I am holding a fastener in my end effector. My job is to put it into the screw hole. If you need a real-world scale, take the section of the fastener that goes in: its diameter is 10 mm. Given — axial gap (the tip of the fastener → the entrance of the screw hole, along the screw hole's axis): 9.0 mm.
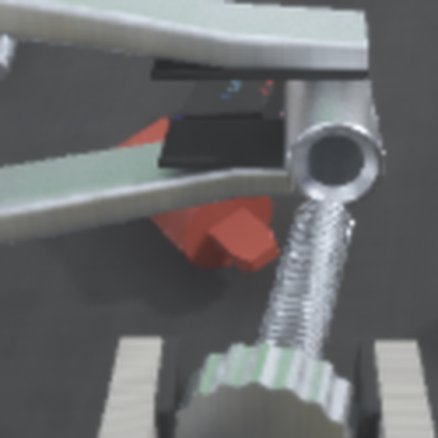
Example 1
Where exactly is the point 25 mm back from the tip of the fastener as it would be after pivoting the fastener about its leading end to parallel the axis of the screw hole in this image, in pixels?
(329, 309)
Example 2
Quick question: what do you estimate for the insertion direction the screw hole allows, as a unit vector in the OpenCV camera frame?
[0.03, -0.53, 0.85]
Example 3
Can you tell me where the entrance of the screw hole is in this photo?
(335, 167)
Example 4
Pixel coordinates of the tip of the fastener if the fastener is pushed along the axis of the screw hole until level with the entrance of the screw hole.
(321, 195)
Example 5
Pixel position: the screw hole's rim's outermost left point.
(305, 169)
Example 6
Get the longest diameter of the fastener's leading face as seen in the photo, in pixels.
57
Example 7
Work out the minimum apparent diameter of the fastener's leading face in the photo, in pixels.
47
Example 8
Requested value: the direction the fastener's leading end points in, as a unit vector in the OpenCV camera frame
[0.20, -0.52, 0.83]
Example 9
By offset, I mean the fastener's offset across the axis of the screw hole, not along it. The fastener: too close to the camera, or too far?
Too far
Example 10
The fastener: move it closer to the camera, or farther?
Closer
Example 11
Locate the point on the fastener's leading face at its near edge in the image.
(321, 197)
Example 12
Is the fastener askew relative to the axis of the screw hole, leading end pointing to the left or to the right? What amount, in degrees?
10° right
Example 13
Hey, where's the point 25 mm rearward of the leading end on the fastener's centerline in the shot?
(300, 308)
